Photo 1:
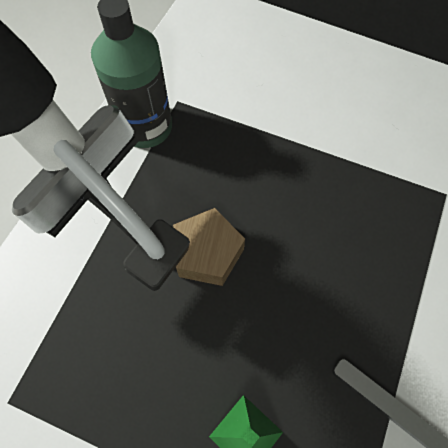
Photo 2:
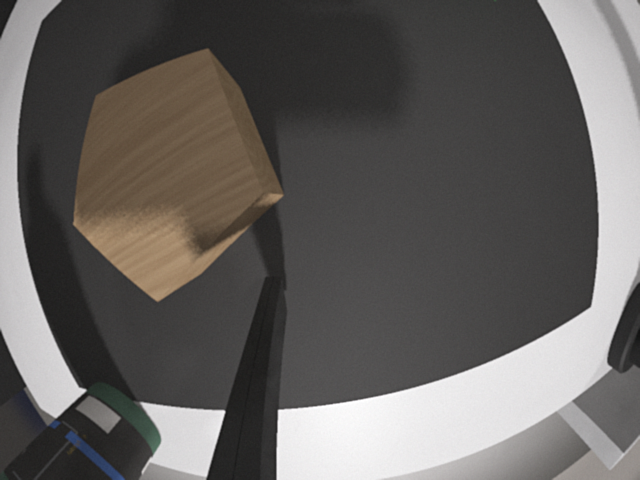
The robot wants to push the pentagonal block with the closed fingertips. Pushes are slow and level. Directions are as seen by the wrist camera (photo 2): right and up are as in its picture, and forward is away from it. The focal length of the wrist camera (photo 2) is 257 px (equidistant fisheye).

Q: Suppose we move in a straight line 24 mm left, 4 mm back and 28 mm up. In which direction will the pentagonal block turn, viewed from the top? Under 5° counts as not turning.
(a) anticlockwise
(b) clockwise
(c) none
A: c

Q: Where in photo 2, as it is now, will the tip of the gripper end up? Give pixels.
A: (210, 214)

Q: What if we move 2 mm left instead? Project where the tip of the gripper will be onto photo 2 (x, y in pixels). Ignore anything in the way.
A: (270, 290)

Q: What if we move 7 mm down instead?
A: (278, 309)
